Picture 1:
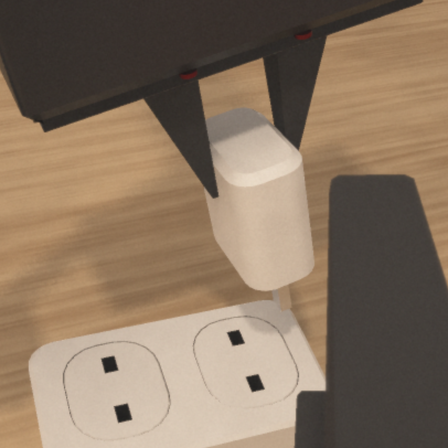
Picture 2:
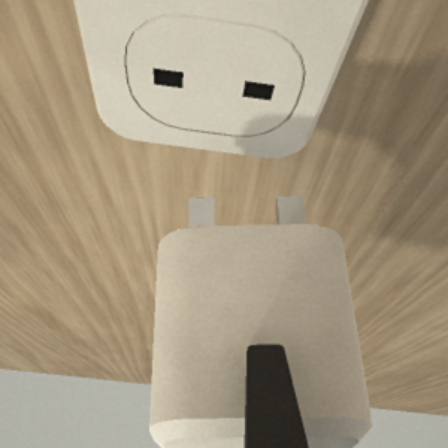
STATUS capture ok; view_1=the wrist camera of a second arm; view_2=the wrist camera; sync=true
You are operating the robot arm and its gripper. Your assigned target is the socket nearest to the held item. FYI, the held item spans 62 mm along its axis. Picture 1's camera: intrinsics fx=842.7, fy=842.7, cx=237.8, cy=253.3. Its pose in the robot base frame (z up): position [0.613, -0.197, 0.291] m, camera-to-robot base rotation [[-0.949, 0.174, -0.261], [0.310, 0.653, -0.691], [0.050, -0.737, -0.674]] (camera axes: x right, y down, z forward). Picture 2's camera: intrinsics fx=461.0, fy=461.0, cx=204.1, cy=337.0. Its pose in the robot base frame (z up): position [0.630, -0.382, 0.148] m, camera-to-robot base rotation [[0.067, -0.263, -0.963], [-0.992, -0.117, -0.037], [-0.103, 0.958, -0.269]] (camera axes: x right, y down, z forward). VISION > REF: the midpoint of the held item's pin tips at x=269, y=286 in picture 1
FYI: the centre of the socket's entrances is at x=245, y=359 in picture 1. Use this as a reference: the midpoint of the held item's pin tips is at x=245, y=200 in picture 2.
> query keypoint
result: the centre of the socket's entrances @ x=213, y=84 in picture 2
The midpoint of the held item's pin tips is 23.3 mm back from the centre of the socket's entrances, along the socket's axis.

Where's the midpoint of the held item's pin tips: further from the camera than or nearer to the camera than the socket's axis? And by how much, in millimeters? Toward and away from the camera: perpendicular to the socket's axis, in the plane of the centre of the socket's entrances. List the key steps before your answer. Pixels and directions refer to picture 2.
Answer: Picture 2: tip at x=245, y=200, socket at x=213, y=84
Picture 1: tip at x=269, y=286, socket at x=245, y=359
Let g be the gap along the axis, d the offset away from picture 2's camera, and s the offset to the right in picture 2
s ≈ 10.8 mm
In picture 2 it looks 24.5 mm out along the axis: 0.72 g + 0.7 d - 0.04 s = 24.5
In picture 1 it looks 6.3 mm across the axis (right is positive): 0.91 d - 0.42 s = 6.3
Solving: g = 23.1 mm, d = 11.9 mm
=> 11.9 mm further
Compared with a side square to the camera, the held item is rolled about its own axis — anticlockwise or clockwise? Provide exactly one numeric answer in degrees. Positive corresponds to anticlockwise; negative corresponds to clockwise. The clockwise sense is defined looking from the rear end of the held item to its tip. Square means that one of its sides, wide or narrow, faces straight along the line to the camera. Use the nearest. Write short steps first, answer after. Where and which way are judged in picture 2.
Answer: Across its tip, its midline runs from x=189, y=201 to x=300, y=199
Square to the camera, that would run from x=189, y=205 to x=301, y=196
So it's rolled about 6° clockwise
=> -6
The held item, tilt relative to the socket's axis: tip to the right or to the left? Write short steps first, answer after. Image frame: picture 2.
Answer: Tip at x=245, y=200
30 mm back along its center line: x=250, y=304
If it were straight, that would be at x=234, y=312
The difference has a component of 13.4 px to the right
At about 4.33 px/mm, that's 13.4 / 4.33 = 3.1 mm
Its rear end leans asin(3.1 / 30) = 6° that way, so its tip points to the left
=> Left
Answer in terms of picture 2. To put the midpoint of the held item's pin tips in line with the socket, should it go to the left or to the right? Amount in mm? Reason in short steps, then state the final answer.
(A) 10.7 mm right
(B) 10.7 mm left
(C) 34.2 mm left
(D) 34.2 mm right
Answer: Tip at x=245, y=200, socket at x=213, y=84
Gap along the axis ≈ 23.3 mm
Pushed straight in, it lands at x=251, y=124
Its miss has a component of 42.2 px to the right
Scale that way ≈ 3.93 px/mm
Offset = 42.2 / 3.93 = 10.7 mm
=> B
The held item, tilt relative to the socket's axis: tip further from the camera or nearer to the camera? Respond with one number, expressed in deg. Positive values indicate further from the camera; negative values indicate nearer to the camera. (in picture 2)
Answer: 10
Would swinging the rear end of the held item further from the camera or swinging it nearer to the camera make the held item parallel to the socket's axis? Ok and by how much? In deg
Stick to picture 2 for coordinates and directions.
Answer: 10° further
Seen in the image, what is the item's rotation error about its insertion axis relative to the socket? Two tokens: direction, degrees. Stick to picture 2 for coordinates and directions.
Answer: anticlockwise 5
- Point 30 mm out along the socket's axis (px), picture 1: x=250, y=301
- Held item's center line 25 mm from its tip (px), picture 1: x=260, y=232
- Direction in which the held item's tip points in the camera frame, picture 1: [0.15, 0.75, 0.64]
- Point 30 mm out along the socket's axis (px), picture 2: x=200, y=192
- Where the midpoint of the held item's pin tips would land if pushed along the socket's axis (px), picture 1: x=264, y=331
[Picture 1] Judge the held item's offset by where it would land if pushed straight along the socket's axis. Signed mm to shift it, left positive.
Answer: 6.0 mm
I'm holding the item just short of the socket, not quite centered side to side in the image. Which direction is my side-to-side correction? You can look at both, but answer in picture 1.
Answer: Leftward.
